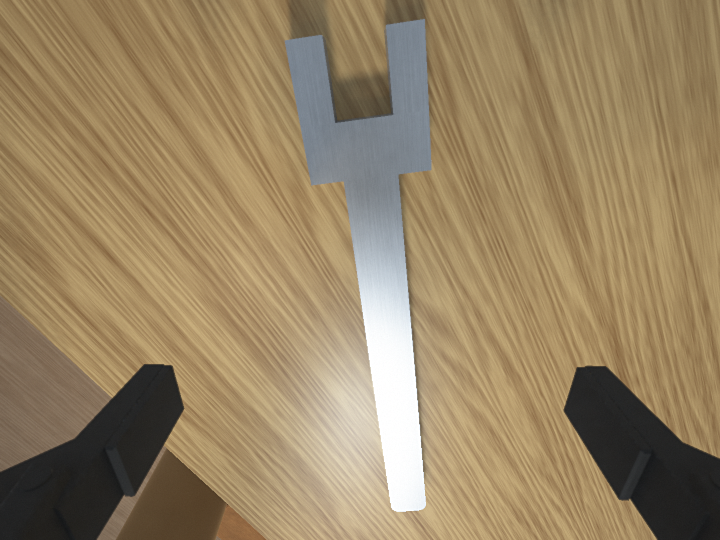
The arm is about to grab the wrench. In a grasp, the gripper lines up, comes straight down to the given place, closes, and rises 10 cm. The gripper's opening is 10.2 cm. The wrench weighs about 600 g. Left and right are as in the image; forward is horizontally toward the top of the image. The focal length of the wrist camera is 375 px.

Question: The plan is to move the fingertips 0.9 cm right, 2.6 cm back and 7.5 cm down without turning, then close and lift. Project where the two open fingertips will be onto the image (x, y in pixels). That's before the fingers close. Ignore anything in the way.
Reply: (280, 317) and (496, 317)

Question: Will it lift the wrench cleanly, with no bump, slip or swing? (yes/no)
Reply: yes

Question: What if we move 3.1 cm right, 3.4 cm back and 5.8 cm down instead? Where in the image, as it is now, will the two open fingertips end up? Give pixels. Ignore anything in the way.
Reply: (324, 354) and (557, 355)

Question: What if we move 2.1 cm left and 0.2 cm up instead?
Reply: (97, 391) and (492, 393)

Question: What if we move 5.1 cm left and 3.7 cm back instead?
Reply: (39, 477) and (371, 479)

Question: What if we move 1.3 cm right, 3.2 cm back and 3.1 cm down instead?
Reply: (268, 394) and (541, 396)
